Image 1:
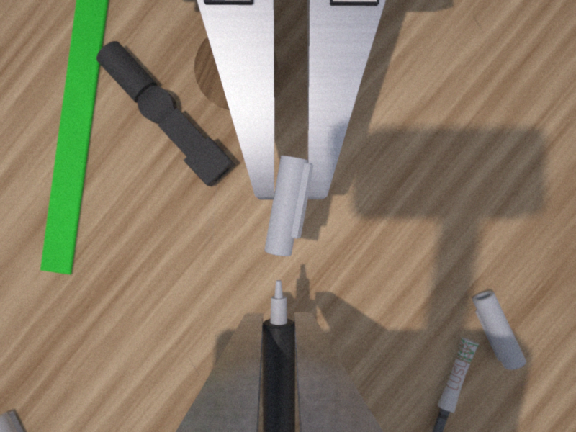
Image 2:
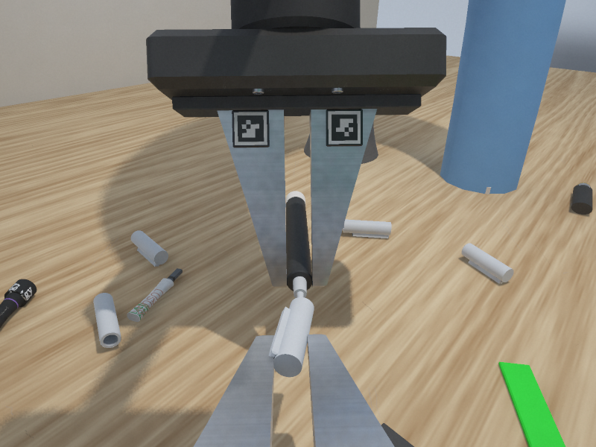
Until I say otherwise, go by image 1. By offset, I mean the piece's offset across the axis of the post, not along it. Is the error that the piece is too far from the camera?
No
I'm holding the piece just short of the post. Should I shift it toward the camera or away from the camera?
I should shift it away from the camera.
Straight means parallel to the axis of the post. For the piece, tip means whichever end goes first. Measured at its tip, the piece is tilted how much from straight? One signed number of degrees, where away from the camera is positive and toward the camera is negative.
+3.3°
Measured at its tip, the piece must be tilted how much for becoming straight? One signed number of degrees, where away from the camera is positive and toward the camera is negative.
-3.3°
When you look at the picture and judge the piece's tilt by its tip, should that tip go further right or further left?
The tip should go further right.
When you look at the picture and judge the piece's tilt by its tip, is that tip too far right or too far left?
The tip is too far left.
